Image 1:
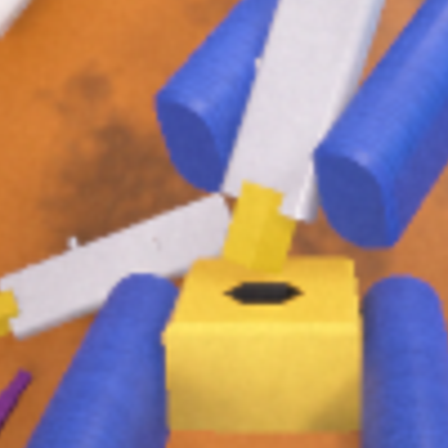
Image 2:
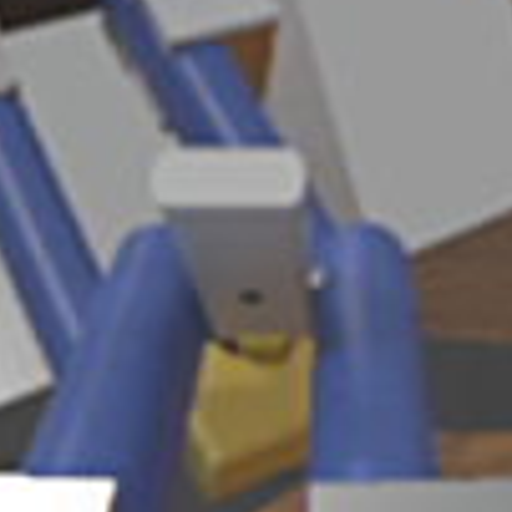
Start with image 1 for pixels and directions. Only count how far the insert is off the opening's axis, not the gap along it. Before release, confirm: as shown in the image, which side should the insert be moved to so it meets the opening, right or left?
Right

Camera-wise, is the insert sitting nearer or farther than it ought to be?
farther

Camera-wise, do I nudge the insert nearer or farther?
nearer

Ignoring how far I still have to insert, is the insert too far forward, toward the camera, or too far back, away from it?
It's too far back.

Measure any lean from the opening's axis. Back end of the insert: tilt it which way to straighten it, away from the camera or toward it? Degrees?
Toward the camera, 7°

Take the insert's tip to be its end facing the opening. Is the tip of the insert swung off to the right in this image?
No.

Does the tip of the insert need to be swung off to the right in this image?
Yes.
